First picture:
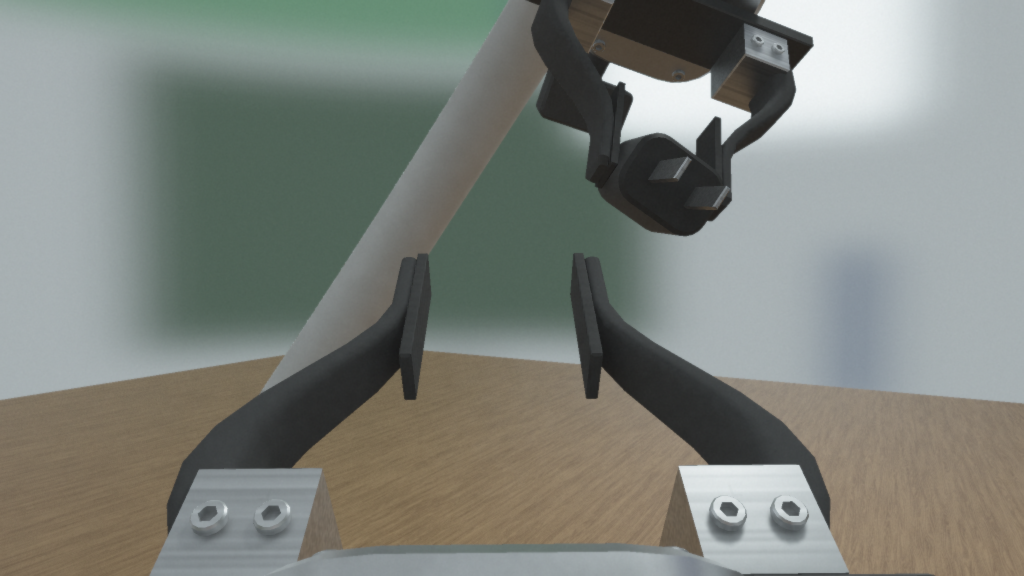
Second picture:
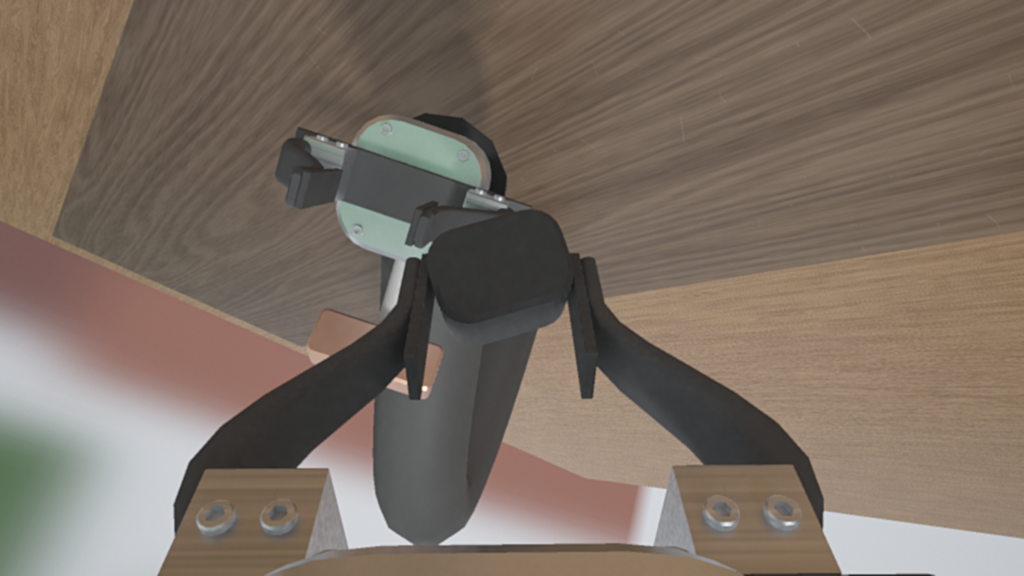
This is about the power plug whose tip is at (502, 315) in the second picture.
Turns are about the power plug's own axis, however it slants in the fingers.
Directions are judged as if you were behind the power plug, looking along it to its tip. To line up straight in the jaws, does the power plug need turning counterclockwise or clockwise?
Clockwise
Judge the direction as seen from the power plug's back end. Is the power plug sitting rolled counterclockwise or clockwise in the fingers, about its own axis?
Counterclockwise
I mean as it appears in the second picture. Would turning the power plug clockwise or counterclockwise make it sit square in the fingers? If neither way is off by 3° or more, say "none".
Clockwise
